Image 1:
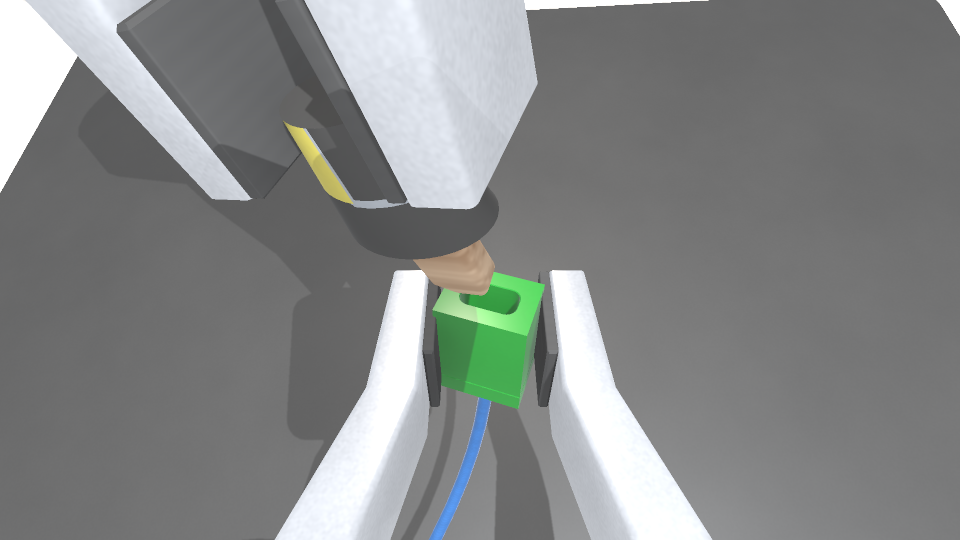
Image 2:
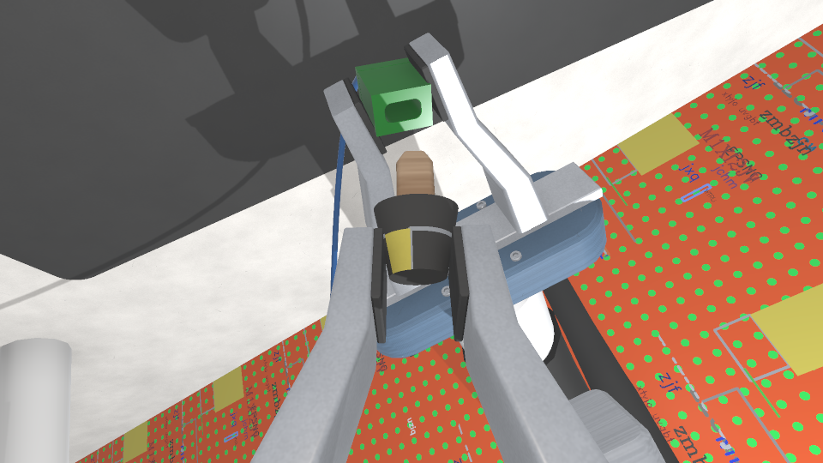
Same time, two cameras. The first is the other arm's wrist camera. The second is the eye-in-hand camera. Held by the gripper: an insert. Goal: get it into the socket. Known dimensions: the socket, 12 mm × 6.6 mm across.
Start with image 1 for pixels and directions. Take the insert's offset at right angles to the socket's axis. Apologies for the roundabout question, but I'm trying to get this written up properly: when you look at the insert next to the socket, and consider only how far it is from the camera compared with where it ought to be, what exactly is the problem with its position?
It's too close to the camera
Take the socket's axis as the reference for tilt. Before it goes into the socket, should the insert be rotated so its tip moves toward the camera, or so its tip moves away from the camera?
It should be rotated so its tip moves toward the camera.
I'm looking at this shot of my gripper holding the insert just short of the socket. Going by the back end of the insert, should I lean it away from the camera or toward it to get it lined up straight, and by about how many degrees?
Away from the camera, 12°
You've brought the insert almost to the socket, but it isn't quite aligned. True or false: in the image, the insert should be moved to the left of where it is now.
False
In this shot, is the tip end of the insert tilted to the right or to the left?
It's tilted to the right.
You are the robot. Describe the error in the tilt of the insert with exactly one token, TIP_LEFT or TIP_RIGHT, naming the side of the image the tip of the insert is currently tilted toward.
TIP_RIGHT
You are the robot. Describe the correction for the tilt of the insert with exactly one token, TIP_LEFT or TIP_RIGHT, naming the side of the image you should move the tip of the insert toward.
TIP_LEFT
